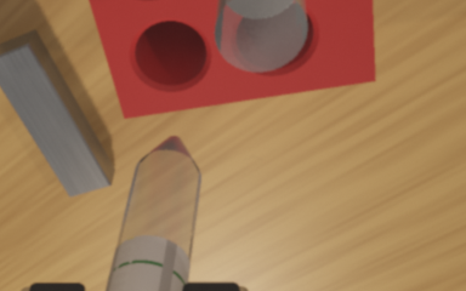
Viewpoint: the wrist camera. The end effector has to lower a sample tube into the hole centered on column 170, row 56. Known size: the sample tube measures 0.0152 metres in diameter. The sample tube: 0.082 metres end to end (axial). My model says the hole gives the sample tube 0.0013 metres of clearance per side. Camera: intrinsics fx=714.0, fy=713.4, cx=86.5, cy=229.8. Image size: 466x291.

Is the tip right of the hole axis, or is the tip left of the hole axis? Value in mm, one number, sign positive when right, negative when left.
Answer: 4.4
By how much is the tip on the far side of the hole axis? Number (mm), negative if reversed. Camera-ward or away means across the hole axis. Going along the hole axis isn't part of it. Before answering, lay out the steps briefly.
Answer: Tip at (174, 142), hole at (170, 56)
Gap along the axis ≈ 18.7 mm
Pushed straight in, it lands at (180, 99)
Its miss has a component of 41.3 px farther from the camera
Scale that way ≈ 3.5 px/mm
Offset = 41.3 / 3.5 = 11.8 mm
So: 11.8
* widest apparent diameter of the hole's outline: 72 px
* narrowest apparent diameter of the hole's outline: 65 px
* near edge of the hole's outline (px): (175, 23)
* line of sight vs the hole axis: 29°
